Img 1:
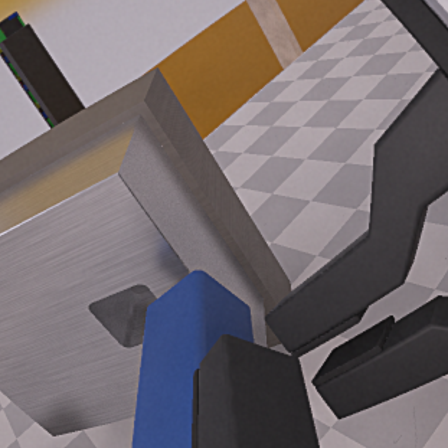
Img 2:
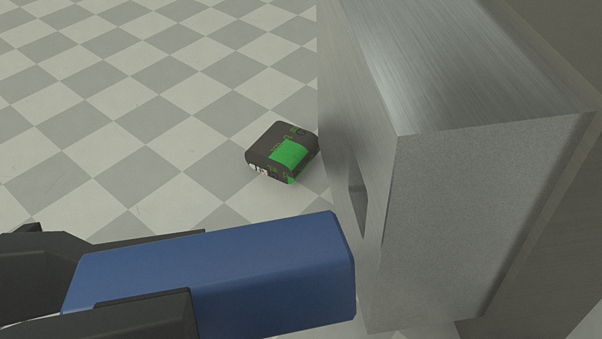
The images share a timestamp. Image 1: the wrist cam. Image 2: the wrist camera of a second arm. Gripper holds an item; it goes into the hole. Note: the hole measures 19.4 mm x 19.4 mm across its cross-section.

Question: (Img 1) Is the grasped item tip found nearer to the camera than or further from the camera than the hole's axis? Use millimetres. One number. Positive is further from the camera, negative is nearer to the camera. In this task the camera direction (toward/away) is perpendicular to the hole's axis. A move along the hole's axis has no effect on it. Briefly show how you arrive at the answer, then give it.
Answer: Img 1: tip at [198, 307], hole at [133, 318]
Img 2: tip at [345, 262], hole at [357, 192]
Let g be the gap along the axis, d the offset away from img 1's camera, and s the offset to the right in img 1
s ≈ 16.2 mm
In img 1 it looks -5.6 mm out along the axis: 0.71 g + 0.7 d - 0.06 s = -5.6
In img 2 it looks 4.9 mm out along the axis: 0.98 g + 0.19 d - 0.01 s = 4.9
Solving: g = 8.0 mm, d = -14.8 mm
Answer: -14.8
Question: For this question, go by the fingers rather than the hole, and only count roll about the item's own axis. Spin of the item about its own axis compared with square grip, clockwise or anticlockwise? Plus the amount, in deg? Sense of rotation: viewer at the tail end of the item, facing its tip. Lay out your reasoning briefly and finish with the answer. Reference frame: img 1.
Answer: Across its tip, its midline runs from [173, 288] to [222, 325]
Square in the fingers, that would run from [167, 295] to [229, 318]
So it's rolled about 18° clockwise
Answer: clockwise, 18°
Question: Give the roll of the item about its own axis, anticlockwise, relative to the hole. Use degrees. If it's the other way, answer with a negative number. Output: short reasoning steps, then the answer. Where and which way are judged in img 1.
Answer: Across its tip, its midline runs from [173, 288] to [222, 325]
Matched to the hole, that would run from [180, 284] to [215, 328]
So it's rolled about 15° anticlockwise
Answer: 15
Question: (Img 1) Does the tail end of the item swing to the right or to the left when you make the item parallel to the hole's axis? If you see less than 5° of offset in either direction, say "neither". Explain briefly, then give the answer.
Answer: Tip at [198, 307]
10 mm back along its center line: [198, 336]
If it were straight, that would be at [196, 336]
The difference has a component of 1.8 px to the right
At about 4.35 px/mm, that's 1.8 / 4.35 = 0.4 mm
Its tail end leans asin(0.4 / 10) = 2° that way, so its tip points to the left
Answer: neither
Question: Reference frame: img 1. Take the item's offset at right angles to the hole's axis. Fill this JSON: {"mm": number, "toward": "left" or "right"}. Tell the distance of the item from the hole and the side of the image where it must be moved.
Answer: {"mm": 16.2, "toward": "left"}
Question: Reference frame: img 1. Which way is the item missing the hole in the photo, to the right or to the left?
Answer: It's missing it to the right.
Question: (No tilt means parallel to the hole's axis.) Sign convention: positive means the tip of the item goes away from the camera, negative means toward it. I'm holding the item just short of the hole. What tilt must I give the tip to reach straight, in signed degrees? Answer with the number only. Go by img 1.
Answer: -2
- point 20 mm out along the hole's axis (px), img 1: [122, 373]
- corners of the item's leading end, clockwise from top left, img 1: [149, 307], [198, 268], [247, 307], [198, 341]
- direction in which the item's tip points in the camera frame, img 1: [-0.01, -0.44, 0.90]
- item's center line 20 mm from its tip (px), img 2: [259, 279]
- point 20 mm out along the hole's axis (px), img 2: [282, 202]
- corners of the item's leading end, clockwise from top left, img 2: [334, 211], [354, 259], [356, 316], [338, 264]
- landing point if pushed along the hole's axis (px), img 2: [379, 257]
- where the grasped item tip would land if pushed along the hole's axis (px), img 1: [199, 286]
